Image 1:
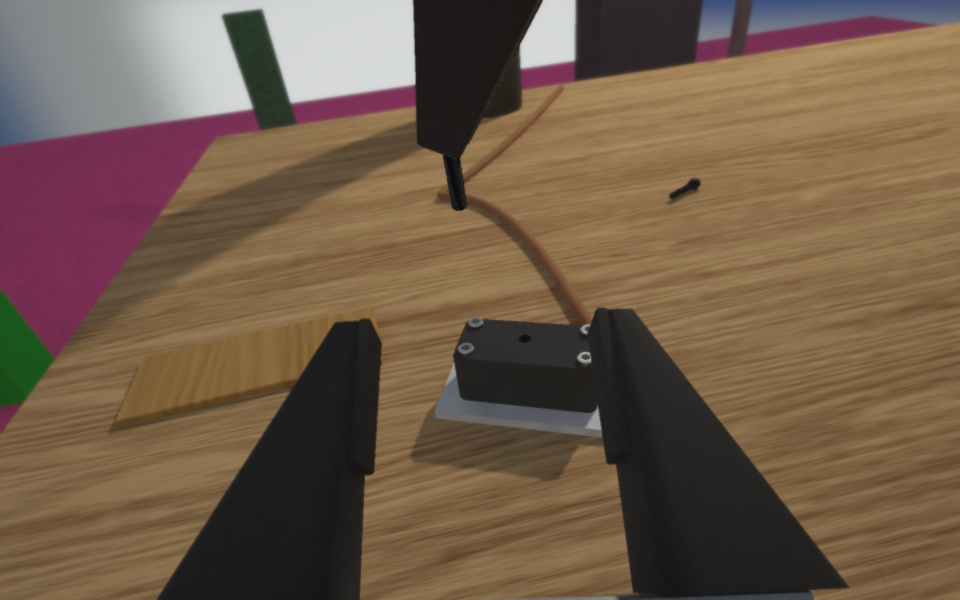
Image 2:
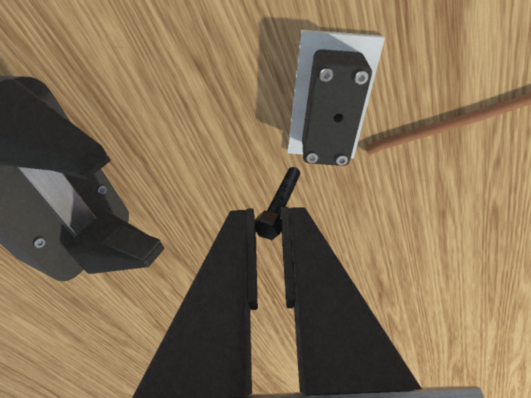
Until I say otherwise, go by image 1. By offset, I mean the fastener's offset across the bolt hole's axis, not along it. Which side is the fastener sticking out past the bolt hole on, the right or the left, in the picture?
left
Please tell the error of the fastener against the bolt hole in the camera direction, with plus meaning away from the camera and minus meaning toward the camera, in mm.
-22.6 mm
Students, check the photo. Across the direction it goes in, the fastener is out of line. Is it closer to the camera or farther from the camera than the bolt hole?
Closer
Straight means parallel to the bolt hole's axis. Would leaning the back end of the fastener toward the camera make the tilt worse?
Yes
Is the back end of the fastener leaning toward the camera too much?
Yes
